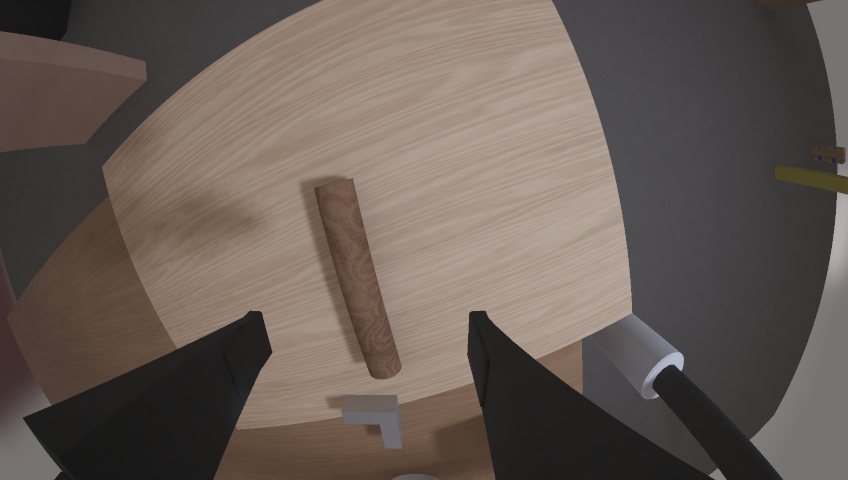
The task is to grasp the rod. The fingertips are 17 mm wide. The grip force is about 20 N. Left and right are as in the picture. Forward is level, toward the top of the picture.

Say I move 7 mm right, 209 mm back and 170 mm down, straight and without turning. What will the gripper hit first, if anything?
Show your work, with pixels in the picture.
Path of the gripper's tip: [361, 336] to [407, 405]
Height above the table: 183 mm to 13 mm
After 250 mm, a finger hits the L-shaped steel part at [371, 412].
Answer: The L-shaped steel part

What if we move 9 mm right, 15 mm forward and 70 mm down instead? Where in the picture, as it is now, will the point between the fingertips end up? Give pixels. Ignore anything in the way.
[395, 245]

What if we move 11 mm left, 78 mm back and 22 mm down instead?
[362, 428]
